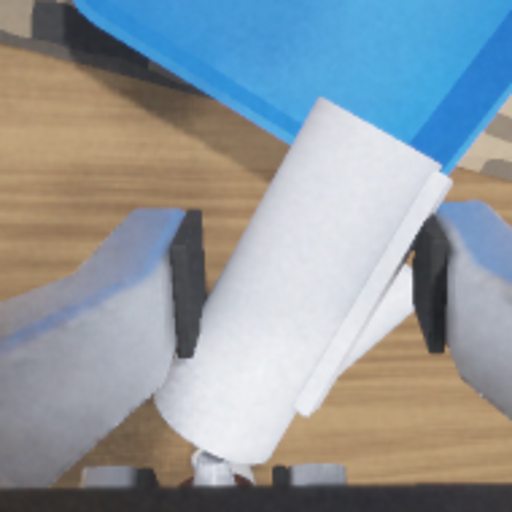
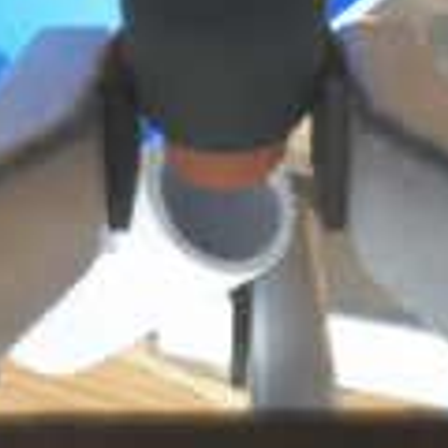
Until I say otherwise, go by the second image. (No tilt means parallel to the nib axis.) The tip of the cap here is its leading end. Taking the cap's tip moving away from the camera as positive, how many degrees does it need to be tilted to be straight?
8°

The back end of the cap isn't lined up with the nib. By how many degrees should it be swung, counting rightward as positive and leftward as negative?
+31°

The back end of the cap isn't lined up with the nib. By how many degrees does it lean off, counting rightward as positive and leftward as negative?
-31°

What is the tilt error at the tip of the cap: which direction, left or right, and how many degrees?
Right, 31°
